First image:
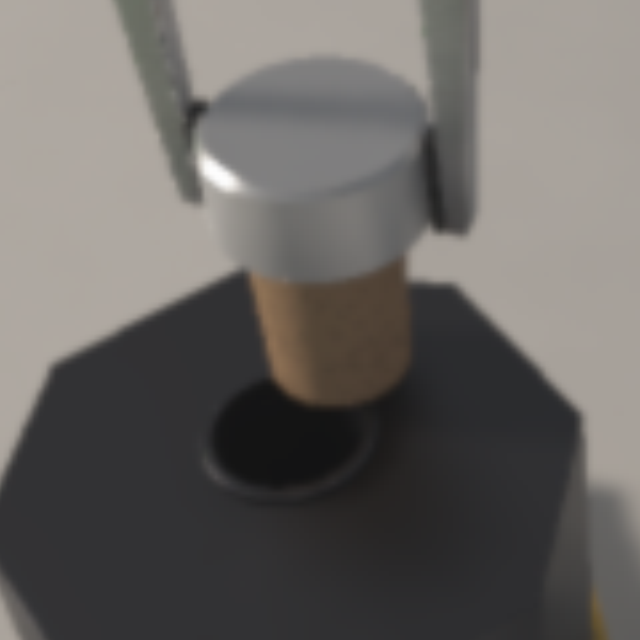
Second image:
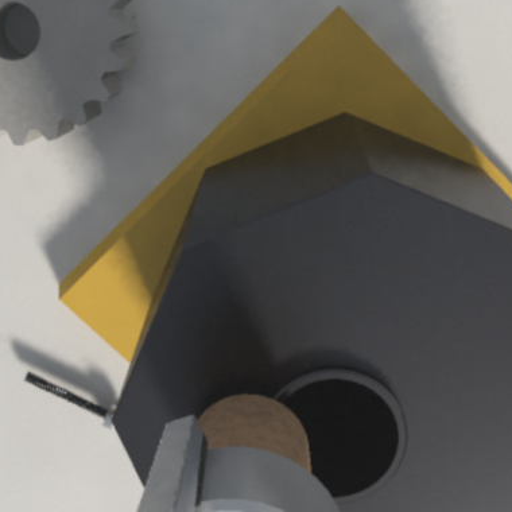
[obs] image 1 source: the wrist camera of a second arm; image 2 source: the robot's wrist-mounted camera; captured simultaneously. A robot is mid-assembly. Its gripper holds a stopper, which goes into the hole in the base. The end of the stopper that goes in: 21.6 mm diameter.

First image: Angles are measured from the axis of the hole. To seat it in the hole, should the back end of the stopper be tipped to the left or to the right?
left
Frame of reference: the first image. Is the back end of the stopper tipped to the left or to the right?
right
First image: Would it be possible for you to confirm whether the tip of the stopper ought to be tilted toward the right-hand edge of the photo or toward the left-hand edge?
It ought to be tilted toward the right-hand edge.
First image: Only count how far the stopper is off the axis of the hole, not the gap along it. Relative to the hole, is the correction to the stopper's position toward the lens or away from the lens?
Toward the lens
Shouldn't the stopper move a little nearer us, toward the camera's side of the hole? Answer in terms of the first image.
Yes
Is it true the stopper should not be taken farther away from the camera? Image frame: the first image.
Yes
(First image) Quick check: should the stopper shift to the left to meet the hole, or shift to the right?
It should shift to the left.
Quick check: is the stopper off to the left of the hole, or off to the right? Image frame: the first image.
It's off to the right.
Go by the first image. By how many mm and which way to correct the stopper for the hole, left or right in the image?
9 mm left
